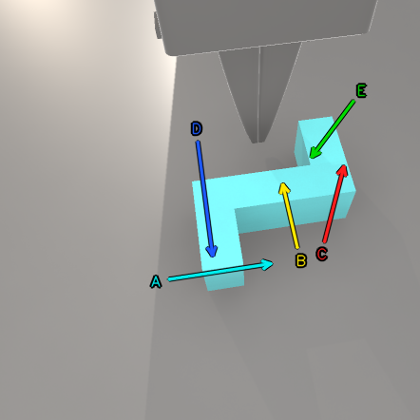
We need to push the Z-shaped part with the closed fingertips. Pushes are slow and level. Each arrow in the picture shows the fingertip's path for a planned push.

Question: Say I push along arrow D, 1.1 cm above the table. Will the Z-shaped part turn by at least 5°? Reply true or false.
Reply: true
